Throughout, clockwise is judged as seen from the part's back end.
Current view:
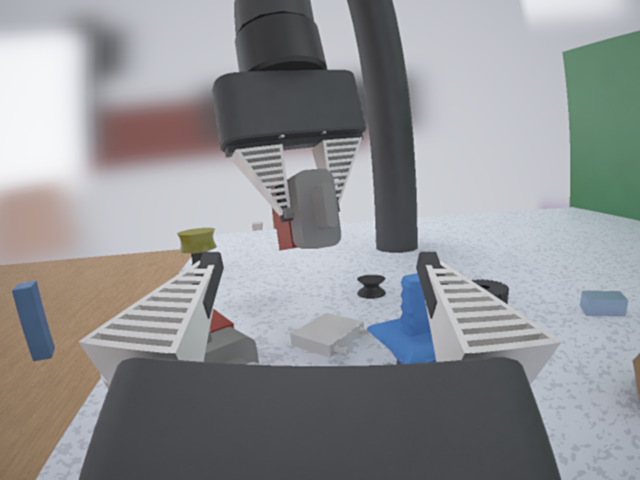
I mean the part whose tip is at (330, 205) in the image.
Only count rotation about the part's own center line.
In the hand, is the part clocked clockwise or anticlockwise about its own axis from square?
Anticlockwise
